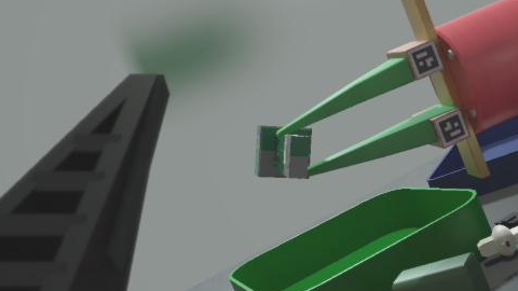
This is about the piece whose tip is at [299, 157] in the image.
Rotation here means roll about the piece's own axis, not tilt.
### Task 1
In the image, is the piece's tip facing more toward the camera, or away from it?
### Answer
toward

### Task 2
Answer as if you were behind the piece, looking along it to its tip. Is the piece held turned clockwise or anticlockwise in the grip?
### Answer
anticlockwise
